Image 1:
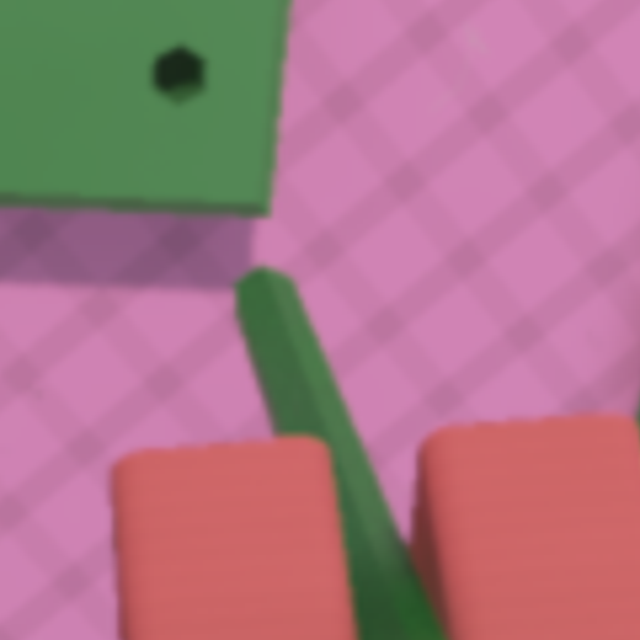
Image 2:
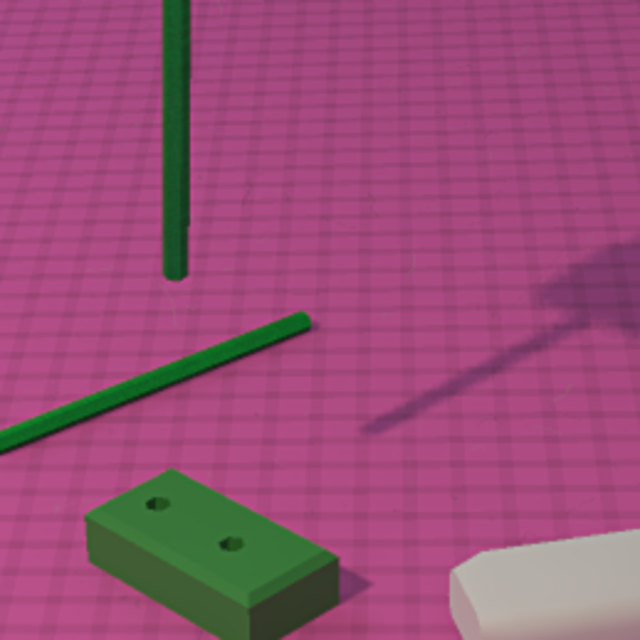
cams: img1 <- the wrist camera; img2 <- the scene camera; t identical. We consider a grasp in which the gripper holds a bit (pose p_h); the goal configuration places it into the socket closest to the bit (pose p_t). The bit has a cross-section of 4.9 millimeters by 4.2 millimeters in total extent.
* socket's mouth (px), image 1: [179, 75]
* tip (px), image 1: [263, 296]
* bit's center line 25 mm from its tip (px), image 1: [300, 394]
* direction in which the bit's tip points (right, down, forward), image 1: [-0.03, -0.39, 0.92]
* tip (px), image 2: [175, 275]
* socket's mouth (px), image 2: [158, 503]
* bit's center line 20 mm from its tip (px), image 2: [175, 172]
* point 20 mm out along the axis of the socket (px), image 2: [152, 410]
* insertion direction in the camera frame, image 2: [0.07, 0.78, 0.63]
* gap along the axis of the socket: 44.0 mm
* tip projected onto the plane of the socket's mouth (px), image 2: [186, 489]
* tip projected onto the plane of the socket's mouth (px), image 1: [170, 158]
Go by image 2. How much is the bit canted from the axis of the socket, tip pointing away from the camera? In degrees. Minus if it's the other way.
5
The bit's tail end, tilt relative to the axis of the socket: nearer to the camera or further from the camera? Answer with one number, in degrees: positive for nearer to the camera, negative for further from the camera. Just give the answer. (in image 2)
5
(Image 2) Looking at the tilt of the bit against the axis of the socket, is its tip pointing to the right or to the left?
left
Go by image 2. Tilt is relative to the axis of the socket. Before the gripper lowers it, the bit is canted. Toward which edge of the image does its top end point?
Right
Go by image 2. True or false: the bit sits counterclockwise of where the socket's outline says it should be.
True.
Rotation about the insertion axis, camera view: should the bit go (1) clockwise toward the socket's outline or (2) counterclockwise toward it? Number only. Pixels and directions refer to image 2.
1
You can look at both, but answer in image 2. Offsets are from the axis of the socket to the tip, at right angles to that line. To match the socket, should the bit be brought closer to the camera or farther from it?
Closer
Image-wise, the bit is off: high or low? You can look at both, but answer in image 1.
Low
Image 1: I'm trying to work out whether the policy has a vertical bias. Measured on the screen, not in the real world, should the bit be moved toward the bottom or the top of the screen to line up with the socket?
Top
